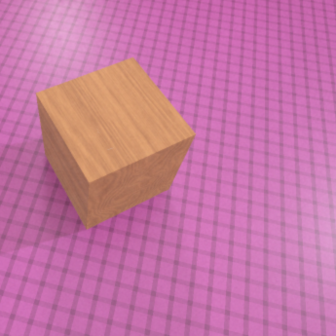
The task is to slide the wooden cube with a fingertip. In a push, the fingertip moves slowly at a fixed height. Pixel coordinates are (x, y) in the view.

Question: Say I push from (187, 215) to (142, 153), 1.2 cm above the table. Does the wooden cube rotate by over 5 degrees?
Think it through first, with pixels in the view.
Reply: In the view, it goes mostly up.
The center of mass is at (109, 146). Projected to the push's height, it's at (107, 161).
The push's line passes right of the center of mass.
Pushing up, right of the center of mass, turns it counterclockwise.
Answer: Yes.
